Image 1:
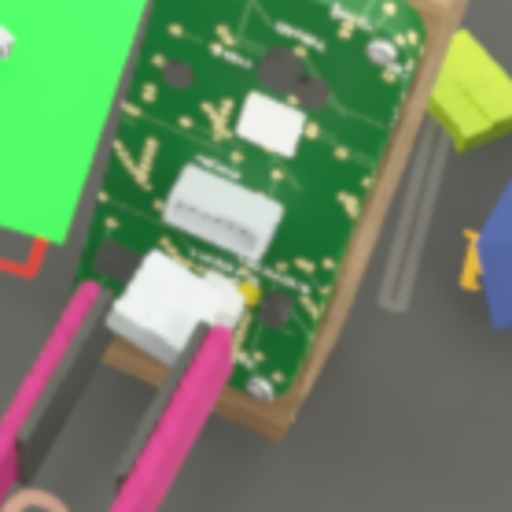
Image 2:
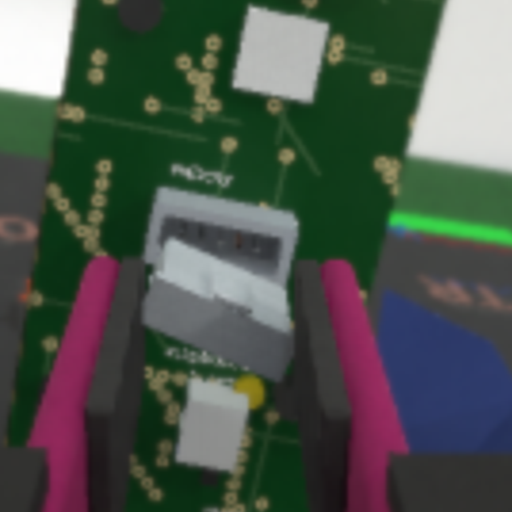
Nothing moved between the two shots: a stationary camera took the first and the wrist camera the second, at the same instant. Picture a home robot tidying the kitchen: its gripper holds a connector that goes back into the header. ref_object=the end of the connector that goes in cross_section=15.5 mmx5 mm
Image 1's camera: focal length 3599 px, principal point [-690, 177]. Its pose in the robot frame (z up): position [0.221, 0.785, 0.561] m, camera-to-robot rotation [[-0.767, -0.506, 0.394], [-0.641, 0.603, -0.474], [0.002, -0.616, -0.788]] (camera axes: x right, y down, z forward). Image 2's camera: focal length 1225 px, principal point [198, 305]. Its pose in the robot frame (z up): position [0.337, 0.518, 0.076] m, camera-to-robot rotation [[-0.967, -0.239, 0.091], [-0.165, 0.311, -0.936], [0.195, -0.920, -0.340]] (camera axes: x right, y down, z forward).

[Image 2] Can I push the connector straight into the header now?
Not yet. Turn the connector 13° anticlockwise, as seen from its rear end. Then guide it straight in.

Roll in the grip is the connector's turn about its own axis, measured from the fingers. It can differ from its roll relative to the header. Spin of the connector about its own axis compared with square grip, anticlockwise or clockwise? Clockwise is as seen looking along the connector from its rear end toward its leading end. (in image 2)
Clockwise

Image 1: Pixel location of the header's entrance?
[214, 226]

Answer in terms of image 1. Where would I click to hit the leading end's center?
[185, 278]

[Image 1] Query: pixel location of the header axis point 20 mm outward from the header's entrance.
[171, 301]

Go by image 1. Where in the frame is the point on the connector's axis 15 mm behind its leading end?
[152, 335]

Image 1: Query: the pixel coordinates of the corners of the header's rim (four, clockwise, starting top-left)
[177, 199], [257, 236], [251, 253], [171, 217]

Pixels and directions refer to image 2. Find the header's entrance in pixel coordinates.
[220, 246]

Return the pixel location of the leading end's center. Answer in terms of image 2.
[219, 280]

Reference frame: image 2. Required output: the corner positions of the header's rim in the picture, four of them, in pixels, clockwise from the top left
[163, 214], [284, 238], [275, 277], [155, 254]

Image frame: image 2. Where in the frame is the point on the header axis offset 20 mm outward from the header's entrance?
[219, 298]

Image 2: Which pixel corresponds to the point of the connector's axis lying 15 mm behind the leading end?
[218, 324]

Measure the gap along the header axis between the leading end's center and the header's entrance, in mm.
13.8 mm

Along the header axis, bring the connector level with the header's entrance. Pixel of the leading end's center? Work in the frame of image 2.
[220, 246]

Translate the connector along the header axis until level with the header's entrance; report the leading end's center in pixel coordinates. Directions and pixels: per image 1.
[214, 226]

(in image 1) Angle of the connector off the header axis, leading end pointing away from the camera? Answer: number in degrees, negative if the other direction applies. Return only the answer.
0

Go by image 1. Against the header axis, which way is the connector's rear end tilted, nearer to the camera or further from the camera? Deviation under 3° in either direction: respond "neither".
neither
